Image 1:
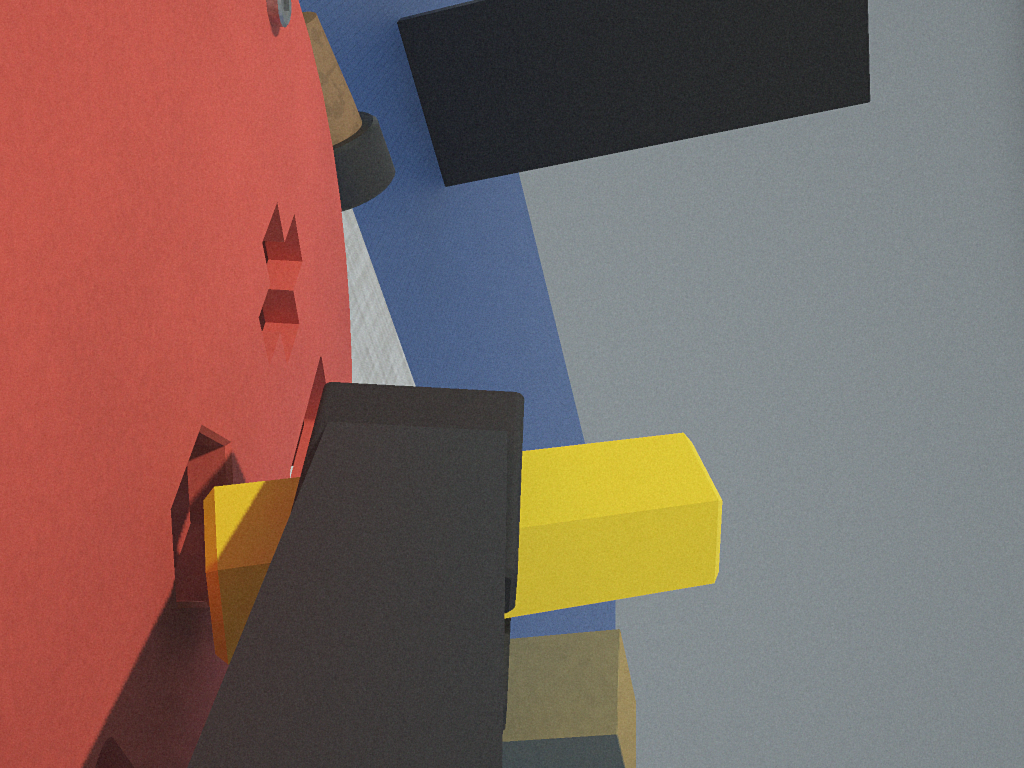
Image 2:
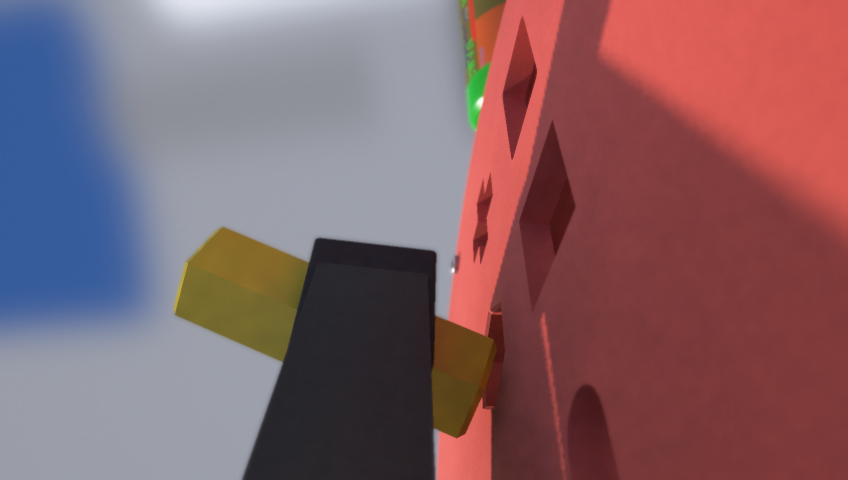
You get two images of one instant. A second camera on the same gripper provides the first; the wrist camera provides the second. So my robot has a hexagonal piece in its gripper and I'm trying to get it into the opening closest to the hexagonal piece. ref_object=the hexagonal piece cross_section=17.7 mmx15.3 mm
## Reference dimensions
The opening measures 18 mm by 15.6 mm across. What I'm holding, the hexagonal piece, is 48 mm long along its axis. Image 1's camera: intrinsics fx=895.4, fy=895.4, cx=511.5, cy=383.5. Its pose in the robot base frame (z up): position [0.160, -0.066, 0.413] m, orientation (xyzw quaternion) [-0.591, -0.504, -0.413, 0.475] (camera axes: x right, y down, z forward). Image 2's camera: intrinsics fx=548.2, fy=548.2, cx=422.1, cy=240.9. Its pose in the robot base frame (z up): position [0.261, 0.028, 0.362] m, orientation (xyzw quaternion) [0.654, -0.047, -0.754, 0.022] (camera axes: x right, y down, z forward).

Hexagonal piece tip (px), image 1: [212, 578]
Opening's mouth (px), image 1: [206, 518]
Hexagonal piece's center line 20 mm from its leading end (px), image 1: [427, 548]
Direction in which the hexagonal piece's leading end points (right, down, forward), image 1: [-0.96, 0.09, -0.27]
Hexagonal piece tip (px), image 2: [478, 390]
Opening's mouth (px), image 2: [491, 356]
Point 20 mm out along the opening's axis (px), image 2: [370, 344]
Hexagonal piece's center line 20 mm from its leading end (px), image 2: [361, 340]
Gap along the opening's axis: 2 mm
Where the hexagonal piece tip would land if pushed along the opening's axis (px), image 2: [493, 392]
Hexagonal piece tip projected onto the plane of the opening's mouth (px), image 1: [186, 577]
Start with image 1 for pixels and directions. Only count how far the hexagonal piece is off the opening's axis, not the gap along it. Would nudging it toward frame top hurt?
No
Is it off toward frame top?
No
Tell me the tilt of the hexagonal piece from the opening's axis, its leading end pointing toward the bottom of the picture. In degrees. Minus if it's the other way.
11
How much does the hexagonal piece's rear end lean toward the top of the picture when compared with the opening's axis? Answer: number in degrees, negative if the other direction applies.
11
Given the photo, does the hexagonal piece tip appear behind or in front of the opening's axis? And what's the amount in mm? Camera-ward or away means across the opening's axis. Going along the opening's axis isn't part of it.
4 mm in front
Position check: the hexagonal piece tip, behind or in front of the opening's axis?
In front
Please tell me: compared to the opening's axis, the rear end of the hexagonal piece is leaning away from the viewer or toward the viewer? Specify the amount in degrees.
14° away
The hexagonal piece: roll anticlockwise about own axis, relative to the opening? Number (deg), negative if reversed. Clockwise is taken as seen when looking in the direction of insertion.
-2
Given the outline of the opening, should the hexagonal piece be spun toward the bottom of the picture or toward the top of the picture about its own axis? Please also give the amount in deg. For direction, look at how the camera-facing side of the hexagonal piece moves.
2° down
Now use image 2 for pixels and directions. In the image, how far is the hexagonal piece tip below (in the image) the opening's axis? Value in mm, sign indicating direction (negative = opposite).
6
